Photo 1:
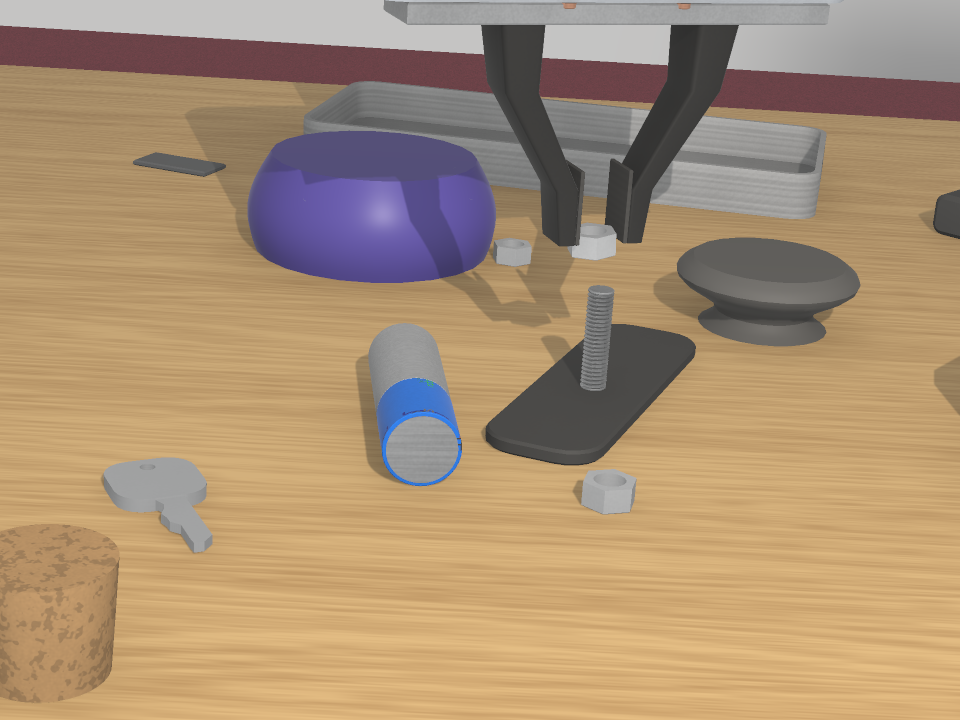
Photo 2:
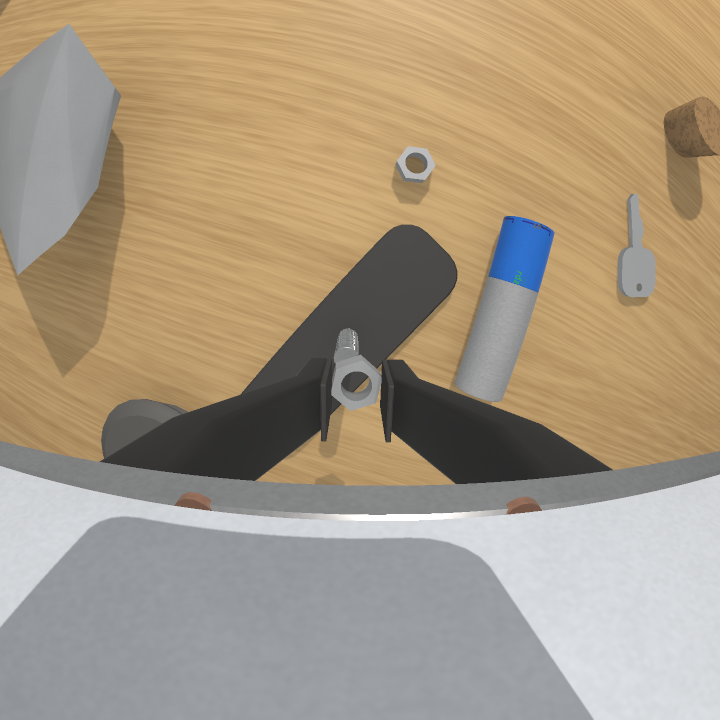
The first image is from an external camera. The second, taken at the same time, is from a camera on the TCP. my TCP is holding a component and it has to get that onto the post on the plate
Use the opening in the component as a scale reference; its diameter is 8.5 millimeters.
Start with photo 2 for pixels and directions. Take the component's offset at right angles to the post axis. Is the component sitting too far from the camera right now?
Yes
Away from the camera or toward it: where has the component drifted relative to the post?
Away from it
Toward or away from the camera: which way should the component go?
Toward the camera
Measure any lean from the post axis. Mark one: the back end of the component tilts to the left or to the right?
right
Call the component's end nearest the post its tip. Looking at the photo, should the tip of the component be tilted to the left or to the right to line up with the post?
To the right.
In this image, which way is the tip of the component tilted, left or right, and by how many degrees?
Left, 3.8 degrees
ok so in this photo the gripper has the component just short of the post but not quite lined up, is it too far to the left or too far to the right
too far to the right
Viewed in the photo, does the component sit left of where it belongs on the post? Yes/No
No
